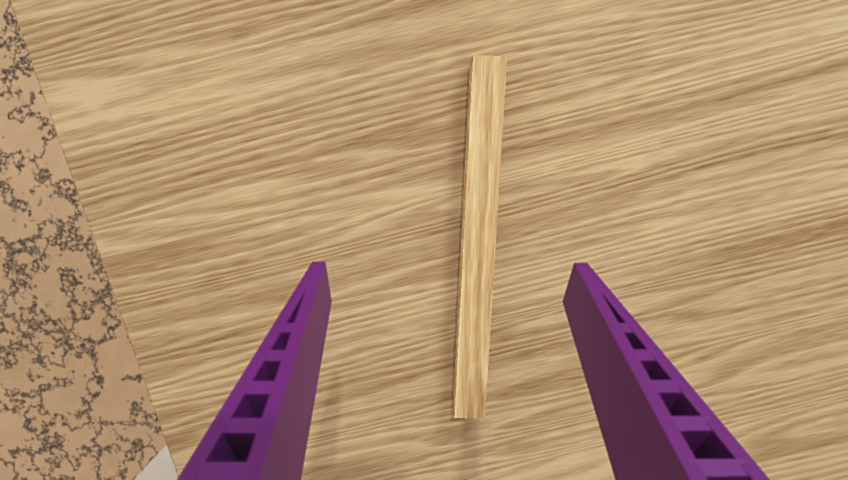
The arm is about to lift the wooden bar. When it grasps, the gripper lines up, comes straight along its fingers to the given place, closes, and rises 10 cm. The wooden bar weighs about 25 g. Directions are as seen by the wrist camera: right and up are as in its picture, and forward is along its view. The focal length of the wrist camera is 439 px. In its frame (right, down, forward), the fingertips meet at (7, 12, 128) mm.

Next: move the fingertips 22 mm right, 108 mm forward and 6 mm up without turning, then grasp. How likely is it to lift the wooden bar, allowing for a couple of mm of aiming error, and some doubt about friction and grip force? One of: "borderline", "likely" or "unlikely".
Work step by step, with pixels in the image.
Open fingertips: (413, 251) and (543, 252)
Their height above the table: 12 mm
Way in: clear.
The fingers overlap it by 4 mm from their tips.
Width at the pads: 17 mm
Once gripped, the pads press on it head-on.
Weight: about 25 g
Center of mass: (477, 245)
The pads can hold that.
Answer: likely

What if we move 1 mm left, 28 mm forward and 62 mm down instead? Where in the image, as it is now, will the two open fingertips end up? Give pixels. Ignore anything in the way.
(344, 450) and (541, 449)

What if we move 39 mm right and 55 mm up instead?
(463, 93) and (701, 95)
